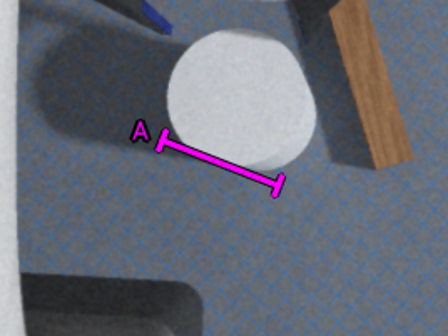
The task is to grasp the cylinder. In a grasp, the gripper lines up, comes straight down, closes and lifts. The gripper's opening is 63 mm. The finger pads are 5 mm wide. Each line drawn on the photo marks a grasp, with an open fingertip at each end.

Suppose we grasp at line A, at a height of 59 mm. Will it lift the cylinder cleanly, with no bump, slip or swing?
No
